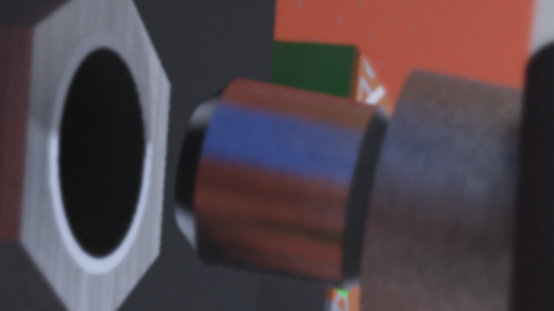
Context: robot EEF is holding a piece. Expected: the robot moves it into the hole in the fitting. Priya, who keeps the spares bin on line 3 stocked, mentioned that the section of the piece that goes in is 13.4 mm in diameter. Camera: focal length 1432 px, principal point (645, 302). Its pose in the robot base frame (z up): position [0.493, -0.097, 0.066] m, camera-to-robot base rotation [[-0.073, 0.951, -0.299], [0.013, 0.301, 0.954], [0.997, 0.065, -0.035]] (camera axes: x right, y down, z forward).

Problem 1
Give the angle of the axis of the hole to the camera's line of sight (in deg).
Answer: 67.1 deg

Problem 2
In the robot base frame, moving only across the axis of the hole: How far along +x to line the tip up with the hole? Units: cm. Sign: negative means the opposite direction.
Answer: 0.17

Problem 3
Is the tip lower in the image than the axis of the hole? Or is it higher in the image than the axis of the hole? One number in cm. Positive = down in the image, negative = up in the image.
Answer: 0.05

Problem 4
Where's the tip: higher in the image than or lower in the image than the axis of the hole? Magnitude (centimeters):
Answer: Lower, 0.05 cm

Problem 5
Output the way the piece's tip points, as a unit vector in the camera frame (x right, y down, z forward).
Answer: [-0.98, -0.19, -0.03]

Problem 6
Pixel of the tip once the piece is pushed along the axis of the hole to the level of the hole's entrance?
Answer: (137, 162)

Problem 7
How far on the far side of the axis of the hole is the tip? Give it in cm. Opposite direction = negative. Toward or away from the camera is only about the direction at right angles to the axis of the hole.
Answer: 0.57

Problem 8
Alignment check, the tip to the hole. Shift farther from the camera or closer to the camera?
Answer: Closer

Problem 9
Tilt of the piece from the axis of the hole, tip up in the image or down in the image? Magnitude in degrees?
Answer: Up, 7.3 deg

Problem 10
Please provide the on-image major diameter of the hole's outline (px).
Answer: 212 px

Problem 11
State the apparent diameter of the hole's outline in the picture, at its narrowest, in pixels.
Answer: 88 px

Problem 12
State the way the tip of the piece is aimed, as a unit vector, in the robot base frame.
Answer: [-0.10, -0.10, -0.99]

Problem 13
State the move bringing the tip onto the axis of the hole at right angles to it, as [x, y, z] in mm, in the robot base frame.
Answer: [1.7, -5.5, 0.0]

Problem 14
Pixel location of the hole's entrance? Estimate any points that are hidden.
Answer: (103, 153)

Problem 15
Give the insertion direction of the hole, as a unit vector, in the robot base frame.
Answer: [0.00, 0.00, -1.00]

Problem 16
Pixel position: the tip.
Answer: (197, 166)

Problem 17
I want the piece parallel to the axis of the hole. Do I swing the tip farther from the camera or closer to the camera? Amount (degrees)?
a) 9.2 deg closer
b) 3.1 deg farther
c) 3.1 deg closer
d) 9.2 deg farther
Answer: b

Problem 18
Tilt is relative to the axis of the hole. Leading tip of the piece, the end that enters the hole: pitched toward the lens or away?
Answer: Toward the lens
